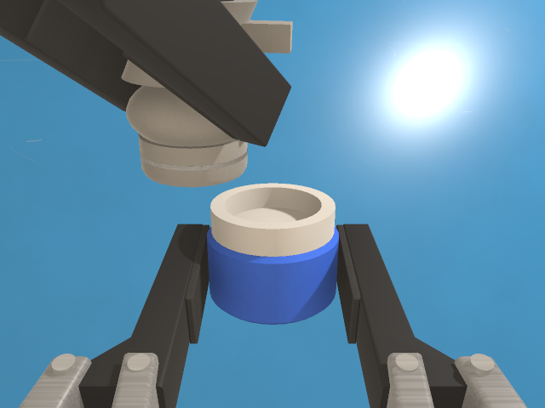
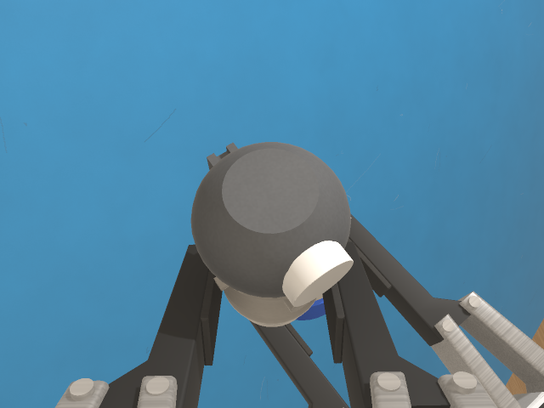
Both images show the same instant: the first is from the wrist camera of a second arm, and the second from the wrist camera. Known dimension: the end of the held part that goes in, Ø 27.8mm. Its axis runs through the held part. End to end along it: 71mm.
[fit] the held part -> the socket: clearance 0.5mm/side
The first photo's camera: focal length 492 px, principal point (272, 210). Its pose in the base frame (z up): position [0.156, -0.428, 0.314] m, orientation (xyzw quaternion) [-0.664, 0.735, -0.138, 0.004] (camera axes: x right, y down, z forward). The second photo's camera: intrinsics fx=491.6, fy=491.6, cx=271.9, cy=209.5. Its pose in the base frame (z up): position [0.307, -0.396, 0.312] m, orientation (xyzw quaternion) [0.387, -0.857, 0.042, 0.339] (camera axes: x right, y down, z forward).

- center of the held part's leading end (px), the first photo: (195, 168)
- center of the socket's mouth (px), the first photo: (272, 203)
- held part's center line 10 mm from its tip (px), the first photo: (193, 132)
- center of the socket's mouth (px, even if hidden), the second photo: (301, 250)
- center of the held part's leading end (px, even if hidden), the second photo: (272, 288)
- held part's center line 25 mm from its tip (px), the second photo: (271, 263)
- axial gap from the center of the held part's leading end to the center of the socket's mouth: 13 mm
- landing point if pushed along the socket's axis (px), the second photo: (273, 300)
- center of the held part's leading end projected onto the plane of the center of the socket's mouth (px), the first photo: (198, 214)

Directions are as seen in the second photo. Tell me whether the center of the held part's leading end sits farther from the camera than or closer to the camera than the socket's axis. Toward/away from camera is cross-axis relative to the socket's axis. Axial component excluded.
closer

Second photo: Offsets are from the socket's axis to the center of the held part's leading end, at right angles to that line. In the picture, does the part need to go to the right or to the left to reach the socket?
It needs to go to the right.

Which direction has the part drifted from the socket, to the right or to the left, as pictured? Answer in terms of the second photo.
It has drifted to the left.

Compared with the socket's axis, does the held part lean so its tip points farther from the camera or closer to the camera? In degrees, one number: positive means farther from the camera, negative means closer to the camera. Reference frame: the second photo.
1.5

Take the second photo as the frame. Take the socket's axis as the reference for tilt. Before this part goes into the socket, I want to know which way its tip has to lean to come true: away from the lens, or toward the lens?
Toward the lens

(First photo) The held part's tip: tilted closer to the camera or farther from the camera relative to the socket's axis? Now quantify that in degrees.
2.8° farther
